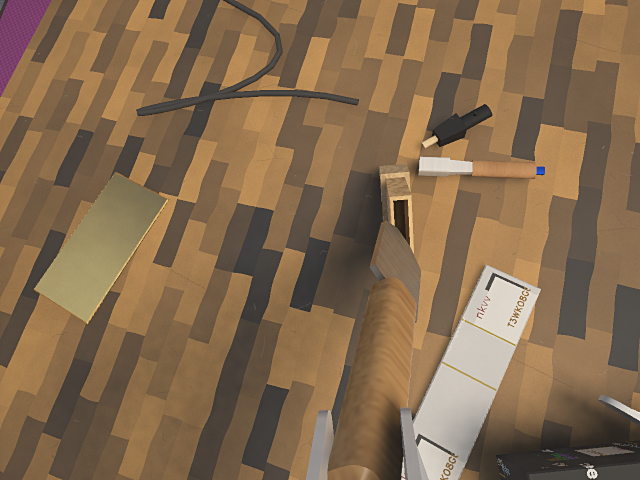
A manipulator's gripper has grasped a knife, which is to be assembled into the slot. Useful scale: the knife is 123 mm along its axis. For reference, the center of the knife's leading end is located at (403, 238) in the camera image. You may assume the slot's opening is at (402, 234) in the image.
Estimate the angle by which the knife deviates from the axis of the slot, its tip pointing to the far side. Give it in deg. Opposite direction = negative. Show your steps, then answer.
Tip at (403, 238)
50 mm back along its center line: (392, 304)
If it were straight, that would be at (414, 288)
The difference has a component of 13.2 px to the far side
At about 2.62 px/mm, that's 13.2 / 2.62 = 5.0 mm
Its tail end leans asin(5.0 / 50) = 6° that way, so its tip points to the near side
=> -6
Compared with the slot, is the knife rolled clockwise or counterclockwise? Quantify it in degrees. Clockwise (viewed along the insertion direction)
29° counterclockwise
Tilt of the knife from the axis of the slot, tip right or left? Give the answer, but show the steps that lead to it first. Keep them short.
Tip at (403, 238)
50 mm back along its center line: (392, 304)
If it were straight, that would be at (414, 288)
The difference has a component of 25.4 px left
At about 2.94 px/mm, that's 25.4 / 2.94 = 8.6 mm
Its tail end leans asin(8.6 / 50) = 10° that way, so its tip points right
=> right
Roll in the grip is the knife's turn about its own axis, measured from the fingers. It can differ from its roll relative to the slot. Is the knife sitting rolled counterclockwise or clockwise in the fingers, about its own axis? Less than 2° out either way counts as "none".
counterclockwise
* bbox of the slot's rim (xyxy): [393, 199, 411, 267]
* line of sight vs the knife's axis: 28°
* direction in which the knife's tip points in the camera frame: [0.23, -0.46, 0.86]
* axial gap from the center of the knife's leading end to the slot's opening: 3.5 mm
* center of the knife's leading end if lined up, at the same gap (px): (402, 237)
